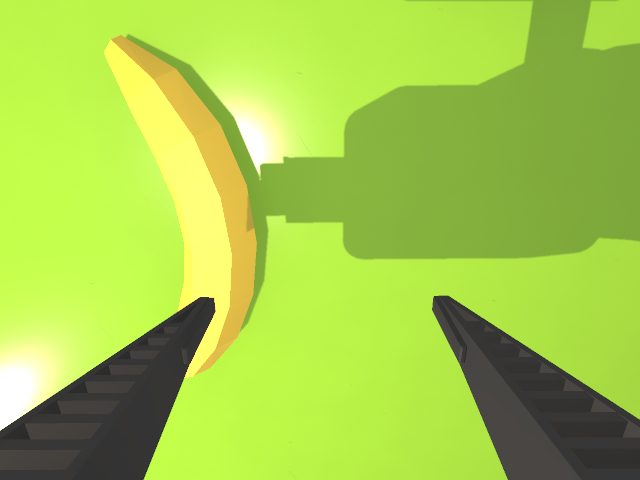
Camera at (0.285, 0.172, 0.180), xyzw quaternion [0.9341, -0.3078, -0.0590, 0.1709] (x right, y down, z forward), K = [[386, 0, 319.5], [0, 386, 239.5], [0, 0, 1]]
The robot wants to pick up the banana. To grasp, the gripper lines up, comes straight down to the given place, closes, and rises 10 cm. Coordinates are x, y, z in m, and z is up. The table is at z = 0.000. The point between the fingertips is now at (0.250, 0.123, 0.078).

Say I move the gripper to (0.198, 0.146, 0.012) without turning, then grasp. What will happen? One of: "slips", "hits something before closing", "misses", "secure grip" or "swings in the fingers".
secure grip

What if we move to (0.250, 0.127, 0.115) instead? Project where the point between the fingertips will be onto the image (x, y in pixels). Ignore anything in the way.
(312, 379)

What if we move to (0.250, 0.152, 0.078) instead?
(262, 231)

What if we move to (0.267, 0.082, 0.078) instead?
(439, 366)

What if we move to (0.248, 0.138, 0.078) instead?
(288, 271)

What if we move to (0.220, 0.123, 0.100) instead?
(234, 403)

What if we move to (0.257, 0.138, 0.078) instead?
(311, 255)

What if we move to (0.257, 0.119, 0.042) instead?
(344, 254)
